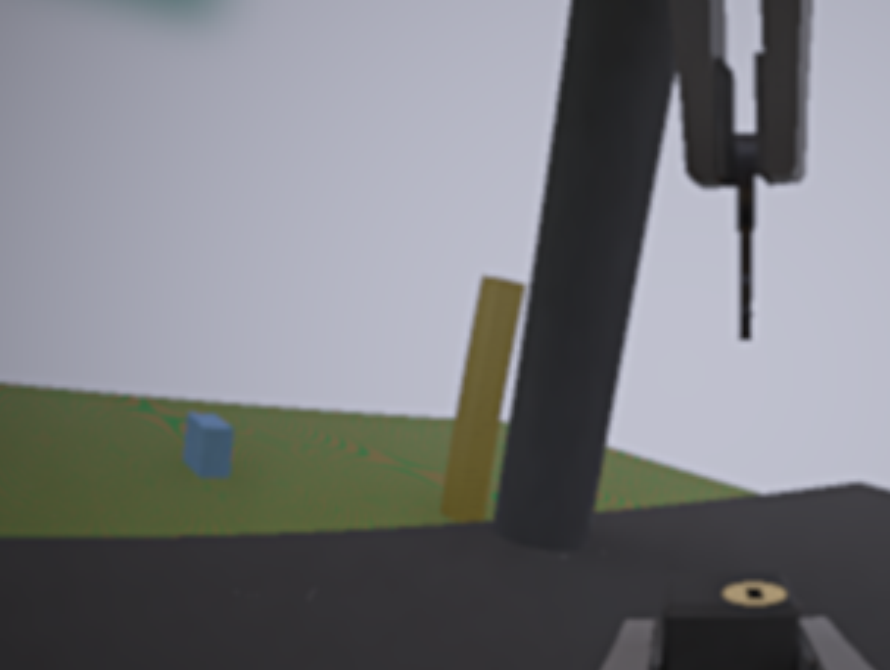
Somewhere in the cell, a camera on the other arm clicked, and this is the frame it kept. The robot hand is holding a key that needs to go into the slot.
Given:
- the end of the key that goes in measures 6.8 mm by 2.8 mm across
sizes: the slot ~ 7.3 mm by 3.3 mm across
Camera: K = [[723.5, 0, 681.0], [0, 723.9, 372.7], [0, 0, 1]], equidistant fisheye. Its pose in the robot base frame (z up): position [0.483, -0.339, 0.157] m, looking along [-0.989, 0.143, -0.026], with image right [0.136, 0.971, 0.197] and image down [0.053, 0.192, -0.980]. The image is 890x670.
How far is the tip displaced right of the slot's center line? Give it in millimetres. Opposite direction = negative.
-2.5
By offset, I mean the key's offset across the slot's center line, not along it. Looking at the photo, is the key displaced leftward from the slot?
Yes
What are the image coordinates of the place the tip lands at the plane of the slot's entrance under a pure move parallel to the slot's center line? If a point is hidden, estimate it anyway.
(742, 592)
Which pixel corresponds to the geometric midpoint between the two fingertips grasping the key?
(746, 182)
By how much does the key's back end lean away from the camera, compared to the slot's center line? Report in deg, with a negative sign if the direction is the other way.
0
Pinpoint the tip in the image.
(745, 341)
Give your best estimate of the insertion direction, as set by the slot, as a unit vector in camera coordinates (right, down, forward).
[0.00, 1.00, 0.03]
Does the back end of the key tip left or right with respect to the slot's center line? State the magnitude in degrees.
1° right
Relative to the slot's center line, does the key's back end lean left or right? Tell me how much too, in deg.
1° right
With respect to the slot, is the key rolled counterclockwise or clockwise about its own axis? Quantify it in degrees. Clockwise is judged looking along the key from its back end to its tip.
Can't tell exactly from this view: probably between 12° clockwise and 28° counterclockwise. A closer look or another angle would help.
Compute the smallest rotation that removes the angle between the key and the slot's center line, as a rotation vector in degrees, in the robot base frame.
[1, 0, 0]
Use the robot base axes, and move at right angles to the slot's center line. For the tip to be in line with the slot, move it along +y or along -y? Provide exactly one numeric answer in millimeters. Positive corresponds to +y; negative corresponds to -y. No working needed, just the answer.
2.2
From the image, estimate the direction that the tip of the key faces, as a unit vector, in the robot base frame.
[0.02, 0.19, -0.98]
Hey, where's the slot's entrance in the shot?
(754, 593)
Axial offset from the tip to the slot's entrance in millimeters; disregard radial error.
50.8 mm
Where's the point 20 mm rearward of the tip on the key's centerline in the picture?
(745, 239)
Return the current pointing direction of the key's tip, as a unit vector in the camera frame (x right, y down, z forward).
[-0.01, 1.00, 0.03]
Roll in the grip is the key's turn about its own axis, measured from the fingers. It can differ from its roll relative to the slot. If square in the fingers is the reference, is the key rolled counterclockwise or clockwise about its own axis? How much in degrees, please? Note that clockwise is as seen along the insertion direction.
Can't tell exactly from this view: probably between 5° counterclockwise and 45° counterclockwise. I'd look again from closer, or from another side.
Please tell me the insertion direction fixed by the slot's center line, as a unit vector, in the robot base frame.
[0.02, 0.20, -0.98]
